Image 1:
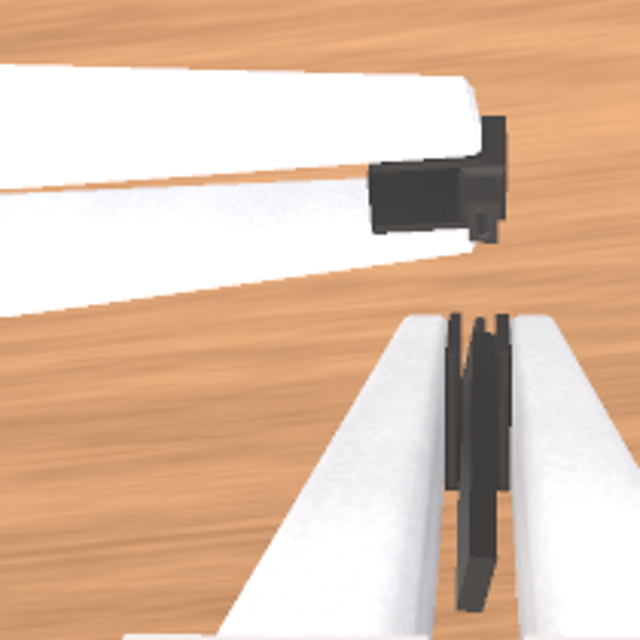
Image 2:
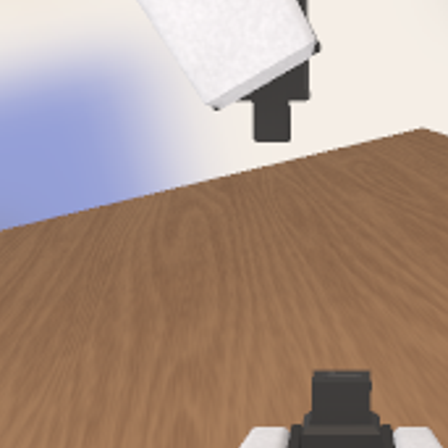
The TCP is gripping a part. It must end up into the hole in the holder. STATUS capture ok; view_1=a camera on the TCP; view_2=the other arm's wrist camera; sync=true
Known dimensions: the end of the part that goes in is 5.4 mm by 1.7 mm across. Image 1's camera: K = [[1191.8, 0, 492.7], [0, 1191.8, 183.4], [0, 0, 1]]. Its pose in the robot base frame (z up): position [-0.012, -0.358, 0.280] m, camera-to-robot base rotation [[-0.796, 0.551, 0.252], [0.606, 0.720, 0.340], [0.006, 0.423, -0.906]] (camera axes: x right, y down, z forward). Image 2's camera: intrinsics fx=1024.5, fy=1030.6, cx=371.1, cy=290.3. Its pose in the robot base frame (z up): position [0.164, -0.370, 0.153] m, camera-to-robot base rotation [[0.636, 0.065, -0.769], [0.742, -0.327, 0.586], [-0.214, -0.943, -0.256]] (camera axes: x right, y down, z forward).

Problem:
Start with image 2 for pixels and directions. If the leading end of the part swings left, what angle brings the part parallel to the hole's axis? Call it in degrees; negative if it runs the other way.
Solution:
1

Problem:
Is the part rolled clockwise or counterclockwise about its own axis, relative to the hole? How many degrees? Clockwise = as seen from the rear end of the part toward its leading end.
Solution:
Clockwise, 8°

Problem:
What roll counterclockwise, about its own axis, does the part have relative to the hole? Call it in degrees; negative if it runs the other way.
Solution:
-8

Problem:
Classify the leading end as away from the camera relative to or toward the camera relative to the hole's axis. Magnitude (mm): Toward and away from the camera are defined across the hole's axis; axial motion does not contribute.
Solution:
Toward, 0.8 mm
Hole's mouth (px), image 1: (483, 222)
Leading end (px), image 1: (478, 330)
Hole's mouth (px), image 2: (341, 376)
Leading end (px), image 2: (272, 141)
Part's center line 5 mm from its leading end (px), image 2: (271, 105)
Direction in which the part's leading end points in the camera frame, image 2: [0.01, 0.97, 0.25]
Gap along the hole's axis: 35.1 mm
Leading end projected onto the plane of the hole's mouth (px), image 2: (275, 378)
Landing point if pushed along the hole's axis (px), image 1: (477, 175)
